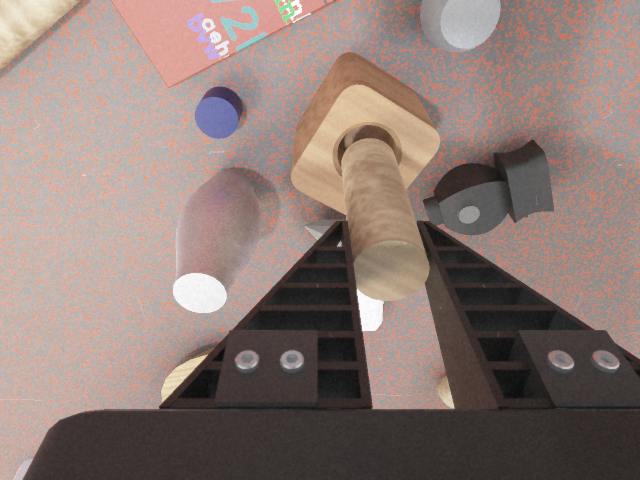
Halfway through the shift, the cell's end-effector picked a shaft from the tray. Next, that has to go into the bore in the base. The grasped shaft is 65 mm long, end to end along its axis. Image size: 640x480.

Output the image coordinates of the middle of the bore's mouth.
(367, 155)
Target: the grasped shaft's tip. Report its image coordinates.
(368, 163)
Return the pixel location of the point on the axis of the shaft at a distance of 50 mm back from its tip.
(383, 239)
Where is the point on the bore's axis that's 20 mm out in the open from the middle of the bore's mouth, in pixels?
(372, 179)
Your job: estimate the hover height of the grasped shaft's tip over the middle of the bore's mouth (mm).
6.1 mm
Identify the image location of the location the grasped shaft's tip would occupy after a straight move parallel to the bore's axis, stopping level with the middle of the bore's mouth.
(366, 156)
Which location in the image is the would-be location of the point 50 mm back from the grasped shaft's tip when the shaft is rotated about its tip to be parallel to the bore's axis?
(384, 239)
